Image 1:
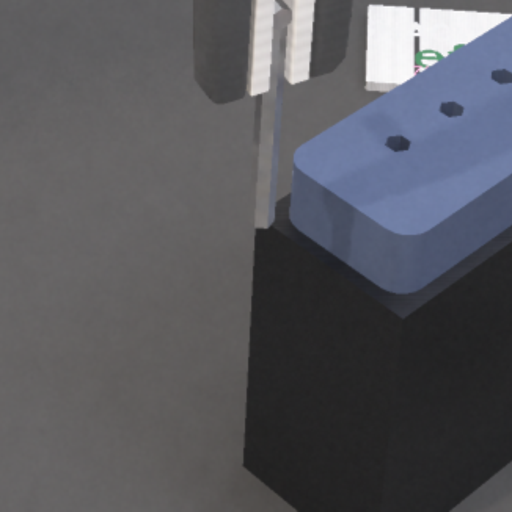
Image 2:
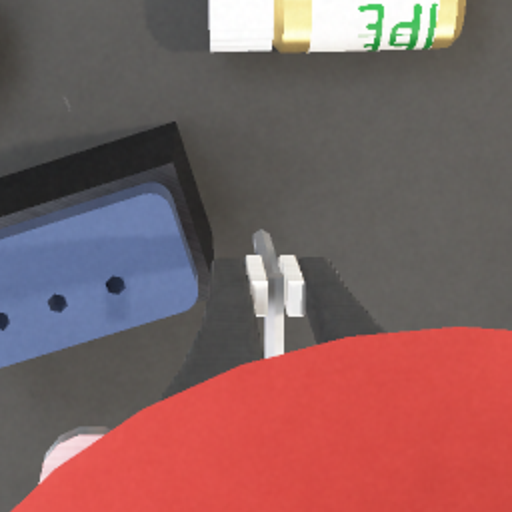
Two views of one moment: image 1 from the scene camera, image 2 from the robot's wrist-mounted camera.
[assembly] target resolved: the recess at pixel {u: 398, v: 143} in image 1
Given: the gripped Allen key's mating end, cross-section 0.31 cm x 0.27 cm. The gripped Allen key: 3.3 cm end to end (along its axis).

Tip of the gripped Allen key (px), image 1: (261, 221)
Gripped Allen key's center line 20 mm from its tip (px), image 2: (269, 266)
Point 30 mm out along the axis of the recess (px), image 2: (104, 340)
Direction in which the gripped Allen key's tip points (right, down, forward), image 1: [-0.01, 0.79, 0.62]
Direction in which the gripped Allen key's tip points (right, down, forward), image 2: [0.01, -0.25, 0.97]
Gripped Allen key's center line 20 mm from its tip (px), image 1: (269, 94)

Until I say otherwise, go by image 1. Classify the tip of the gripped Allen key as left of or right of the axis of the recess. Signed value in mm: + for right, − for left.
-16.1

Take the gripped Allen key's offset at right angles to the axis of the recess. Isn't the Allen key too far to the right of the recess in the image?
No

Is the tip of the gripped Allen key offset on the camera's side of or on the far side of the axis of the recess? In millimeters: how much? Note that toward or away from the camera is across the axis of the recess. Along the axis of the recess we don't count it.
20.6 mm to the camera's side
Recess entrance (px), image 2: (115, 285)
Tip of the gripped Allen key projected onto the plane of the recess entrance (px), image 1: (260, 239)
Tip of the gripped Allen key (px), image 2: (261, 238)
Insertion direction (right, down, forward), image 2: [0.01, -0.27, 0.96]
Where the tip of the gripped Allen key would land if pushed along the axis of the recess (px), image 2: (260, 233)

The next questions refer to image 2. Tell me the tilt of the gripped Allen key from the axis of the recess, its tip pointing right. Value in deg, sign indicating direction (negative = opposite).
0
